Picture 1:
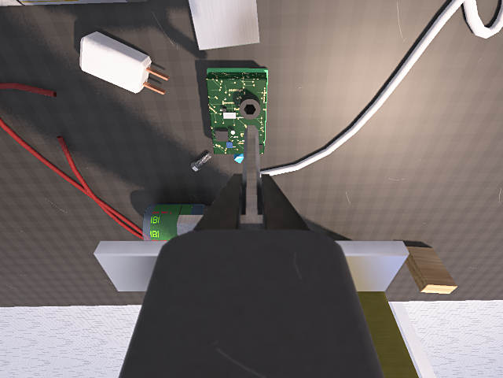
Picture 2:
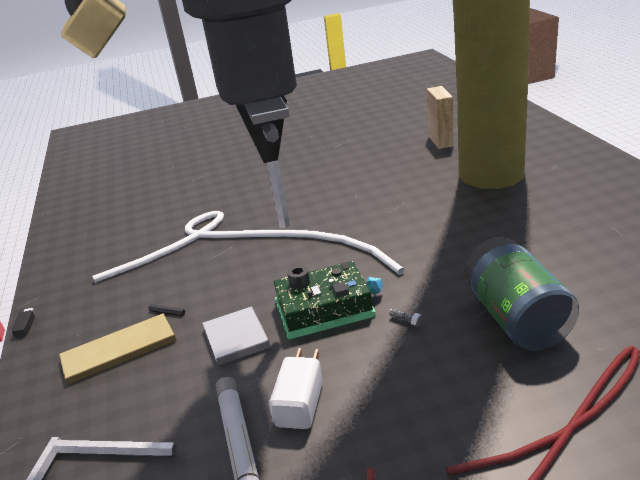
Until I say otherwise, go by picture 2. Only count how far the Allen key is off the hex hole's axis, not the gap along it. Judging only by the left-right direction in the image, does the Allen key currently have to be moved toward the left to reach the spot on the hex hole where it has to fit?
No

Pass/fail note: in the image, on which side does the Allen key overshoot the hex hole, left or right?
Left

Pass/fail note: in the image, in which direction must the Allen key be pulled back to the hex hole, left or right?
Right
